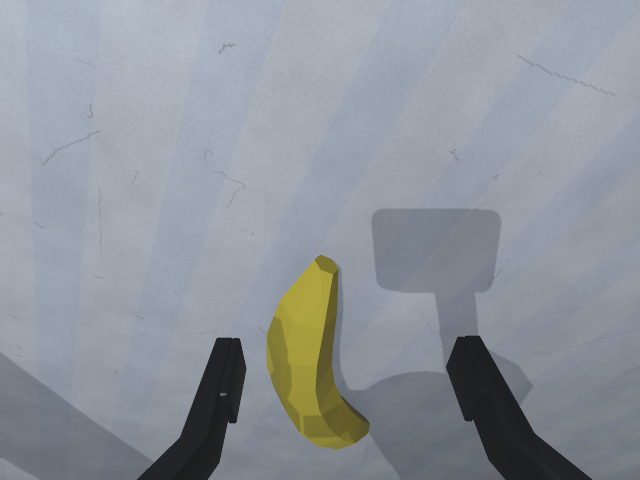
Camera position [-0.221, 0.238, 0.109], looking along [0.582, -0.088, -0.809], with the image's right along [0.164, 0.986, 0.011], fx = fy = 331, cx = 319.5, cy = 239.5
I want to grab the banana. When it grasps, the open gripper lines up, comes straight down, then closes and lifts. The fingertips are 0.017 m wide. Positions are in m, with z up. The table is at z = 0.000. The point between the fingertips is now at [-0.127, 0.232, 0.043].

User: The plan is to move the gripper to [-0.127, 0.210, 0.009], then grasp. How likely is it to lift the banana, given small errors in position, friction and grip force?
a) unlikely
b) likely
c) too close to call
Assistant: c

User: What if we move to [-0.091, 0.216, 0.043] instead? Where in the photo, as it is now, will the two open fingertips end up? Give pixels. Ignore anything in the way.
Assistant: [230, 411] and [402, 410]
